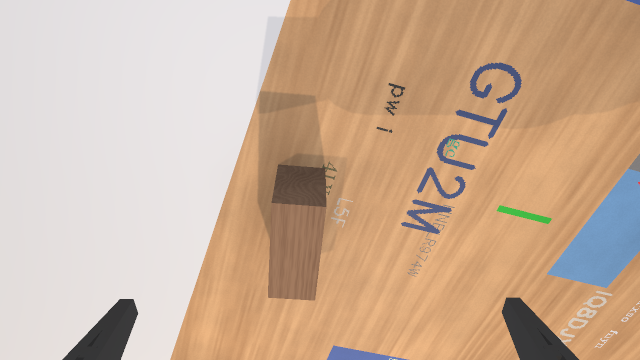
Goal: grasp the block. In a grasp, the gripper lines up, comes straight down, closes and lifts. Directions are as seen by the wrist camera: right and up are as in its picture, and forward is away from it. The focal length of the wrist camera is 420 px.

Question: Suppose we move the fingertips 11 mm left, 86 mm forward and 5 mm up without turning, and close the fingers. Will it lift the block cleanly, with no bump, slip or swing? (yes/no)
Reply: yes
